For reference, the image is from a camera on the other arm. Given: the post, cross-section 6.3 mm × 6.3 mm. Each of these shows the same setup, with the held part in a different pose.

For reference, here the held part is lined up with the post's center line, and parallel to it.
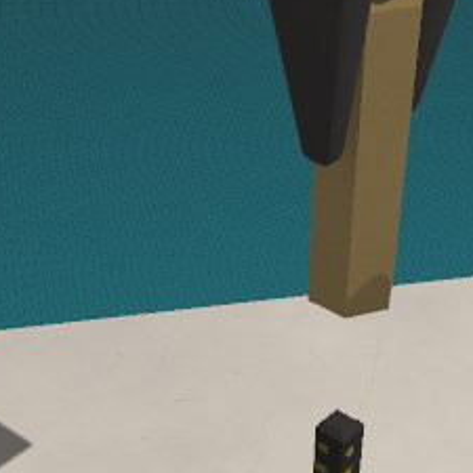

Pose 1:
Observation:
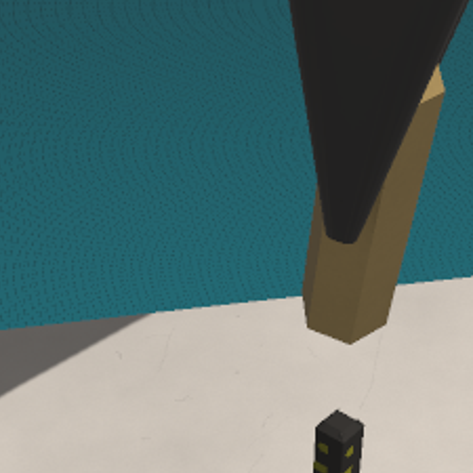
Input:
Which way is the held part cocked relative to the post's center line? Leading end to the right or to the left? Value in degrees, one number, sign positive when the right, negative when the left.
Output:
-4.3

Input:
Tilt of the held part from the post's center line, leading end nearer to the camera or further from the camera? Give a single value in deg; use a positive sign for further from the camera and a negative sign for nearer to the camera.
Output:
15.6

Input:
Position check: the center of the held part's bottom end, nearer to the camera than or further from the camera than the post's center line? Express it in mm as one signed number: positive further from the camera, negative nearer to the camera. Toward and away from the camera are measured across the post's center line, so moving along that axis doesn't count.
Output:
-0.8
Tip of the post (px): [340, 421]
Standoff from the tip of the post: 24.5 mm

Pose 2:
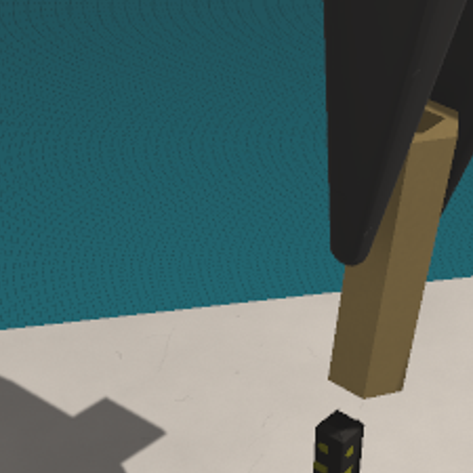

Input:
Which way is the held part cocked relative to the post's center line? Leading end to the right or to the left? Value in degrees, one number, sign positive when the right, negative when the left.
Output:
-3.9

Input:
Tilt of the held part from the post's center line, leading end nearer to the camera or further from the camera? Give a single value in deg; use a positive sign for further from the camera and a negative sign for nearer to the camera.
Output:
0.4

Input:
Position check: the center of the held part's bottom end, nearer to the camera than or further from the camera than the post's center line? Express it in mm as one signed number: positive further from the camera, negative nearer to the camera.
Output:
3.0
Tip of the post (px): [340, 421]
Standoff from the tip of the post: 8.8 mm

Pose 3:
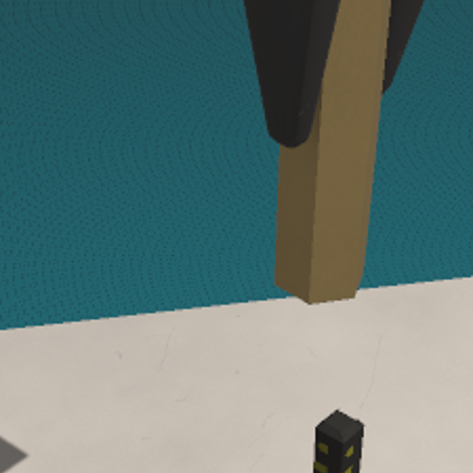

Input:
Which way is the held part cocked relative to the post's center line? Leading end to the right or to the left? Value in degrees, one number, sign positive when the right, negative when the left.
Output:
-0.8

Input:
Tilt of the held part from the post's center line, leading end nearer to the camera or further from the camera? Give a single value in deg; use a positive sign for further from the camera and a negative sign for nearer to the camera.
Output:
-1.0

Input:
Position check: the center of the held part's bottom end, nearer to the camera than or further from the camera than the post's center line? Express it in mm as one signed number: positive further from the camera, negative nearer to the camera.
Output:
-1.1
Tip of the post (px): [340, 421]
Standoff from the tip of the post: 30.0 mm

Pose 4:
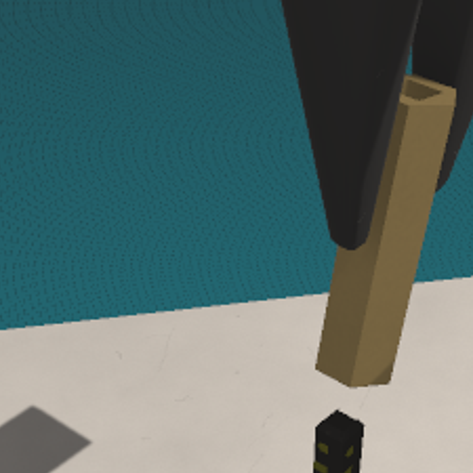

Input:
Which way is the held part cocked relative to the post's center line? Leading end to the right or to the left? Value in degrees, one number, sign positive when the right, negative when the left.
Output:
-6.1

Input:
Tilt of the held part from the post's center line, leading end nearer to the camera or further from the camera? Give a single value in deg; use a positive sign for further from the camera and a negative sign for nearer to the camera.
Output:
-7.8

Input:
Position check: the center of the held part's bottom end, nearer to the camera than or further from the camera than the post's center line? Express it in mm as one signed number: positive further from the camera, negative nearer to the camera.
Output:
1.7
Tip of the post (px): [340, 421]
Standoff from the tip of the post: 11.0 mm

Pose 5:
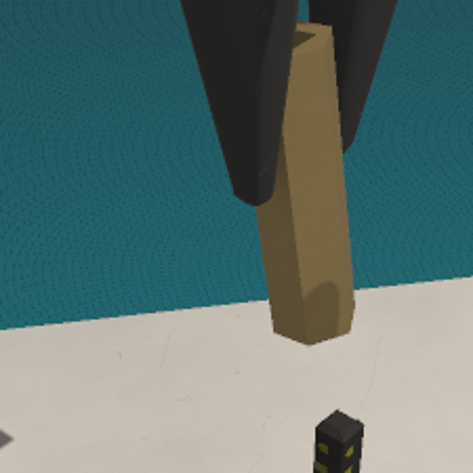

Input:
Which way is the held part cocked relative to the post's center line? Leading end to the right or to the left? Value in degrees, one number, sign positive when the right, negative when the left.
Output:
7.8

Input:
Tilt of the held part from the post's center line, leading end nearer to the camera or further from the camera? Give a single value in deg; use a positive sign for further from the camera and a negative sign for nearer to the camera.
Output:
-1.5

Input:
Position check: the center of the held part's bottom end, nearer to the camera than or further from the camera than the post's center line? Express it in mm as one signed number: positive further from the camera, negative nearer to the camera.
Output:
3.4
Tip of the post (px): [340, 421]
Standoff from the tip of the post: 18.7 mm
